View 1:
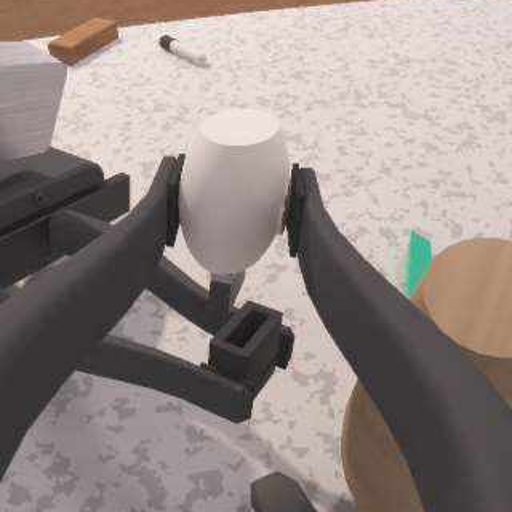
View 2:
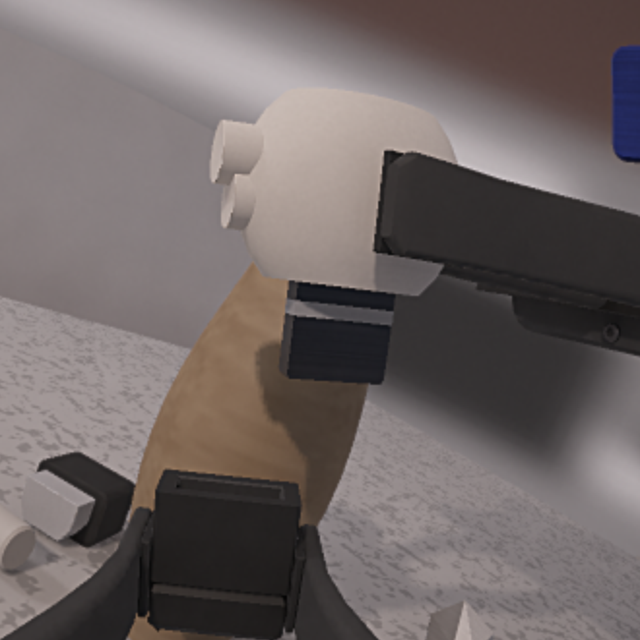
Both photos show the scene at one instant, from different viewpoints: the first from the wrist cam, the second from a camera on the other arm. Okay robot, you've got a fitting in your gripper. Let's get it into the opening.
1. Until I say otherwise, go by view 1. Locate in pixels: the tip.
x=227, y=296

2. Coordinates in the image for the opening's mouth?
x=247, y=327

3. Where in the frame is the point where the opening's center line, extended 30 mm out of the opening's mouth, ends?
x=258, y=225

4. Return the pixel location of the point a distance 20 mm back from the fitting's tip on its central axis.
x=233, y=216

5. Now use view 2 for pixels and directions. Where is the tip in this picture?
x=330, y=379

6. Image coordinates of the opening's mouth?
x=229, y=487

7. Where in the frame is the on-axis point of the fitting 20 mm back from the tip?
x=348, y=239

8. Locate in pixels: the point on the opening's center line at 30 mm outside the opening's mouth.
x=251, y=284

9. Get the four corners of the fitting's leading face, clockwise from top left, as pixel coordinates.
x=280, y=373, x=369, y=379, x=380, y=385, x=288, y=378

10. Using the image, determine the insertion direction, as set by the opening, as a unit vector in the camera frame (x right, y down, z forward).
[-0.11, 0.97, 0.22]

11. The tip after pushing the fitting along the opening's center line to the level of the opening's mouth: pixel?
x=314, y=495

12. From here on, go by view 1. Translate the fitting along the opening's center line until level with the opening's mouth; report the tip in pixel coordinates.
x=223, y=355

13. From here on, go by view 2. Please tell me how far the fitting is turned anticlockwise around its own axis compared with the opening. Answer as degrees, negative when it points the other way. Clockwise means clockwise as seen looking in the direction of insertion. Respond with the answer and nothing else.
14

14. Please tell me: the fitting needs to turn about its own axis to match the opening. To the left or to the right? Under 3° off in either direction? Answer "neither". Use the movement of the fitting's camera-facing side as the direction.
left

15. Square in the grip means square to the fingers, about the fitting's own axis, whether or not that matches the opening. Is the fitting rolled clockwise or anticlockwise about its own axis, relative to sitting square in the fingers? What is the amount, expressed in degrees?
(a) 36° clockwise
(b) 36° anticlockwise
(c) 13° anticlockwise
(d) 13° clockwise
d

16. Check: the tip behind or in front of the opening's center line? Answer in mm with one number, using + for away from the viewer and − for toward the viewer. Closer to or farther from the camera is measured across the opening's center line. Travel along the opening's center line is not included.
0.9

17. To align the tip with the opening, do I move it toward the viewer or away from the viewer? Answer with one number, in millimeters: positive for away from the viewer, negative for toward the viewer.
-0.9

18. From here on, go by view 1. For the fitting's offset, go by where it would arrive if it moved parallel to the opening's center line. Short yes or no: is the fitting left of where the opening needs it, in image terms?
Yes

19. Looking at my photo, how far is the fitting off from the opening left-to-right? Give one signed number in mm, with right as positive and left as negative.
-5.3 mm
